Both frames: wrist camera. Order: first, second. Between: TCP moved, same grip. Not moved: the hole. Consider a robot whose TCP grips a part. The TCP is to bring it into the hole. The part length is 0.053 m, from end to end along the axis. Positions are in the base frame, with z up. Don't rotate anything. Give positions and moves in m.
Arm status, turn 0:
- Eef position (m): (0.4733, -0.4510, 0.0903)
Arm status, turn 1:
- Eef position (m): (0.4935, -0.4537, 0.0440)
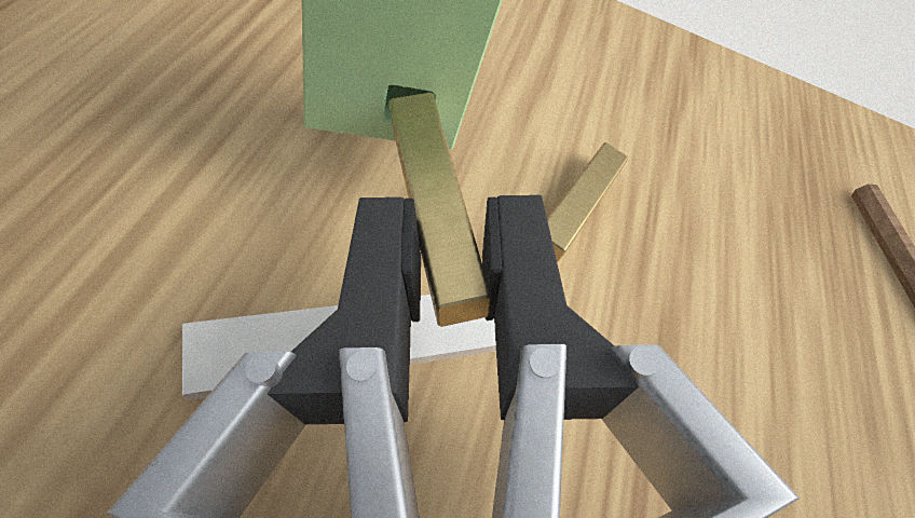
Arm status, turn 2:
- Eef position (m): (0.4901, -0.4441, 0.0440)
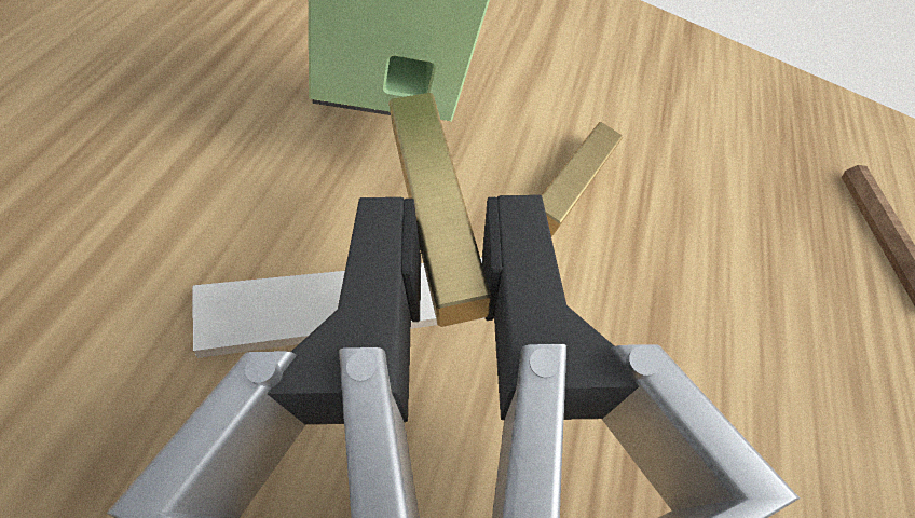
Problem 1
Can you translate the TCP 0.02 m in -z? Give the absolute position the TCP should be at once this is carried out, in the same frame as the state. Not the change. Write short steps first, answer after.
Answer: Now at (0.4901, -0.4441, 0.0440)
Move by (0.0000, 0.0000, -0.0200)
x: 0.4901 + 0.0000 = 0.4901
y: -0.4441 + 0.0000 = -0.4441
z: 0.0440 - 0.0200 = 0.0240
Final answer: (0.4901, -0.4441, 0.0240)

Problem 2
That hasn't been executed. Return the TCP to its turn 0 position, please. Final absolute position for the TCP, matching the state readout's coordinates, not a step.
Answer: (0.4733, -0.4510, 0.0903)
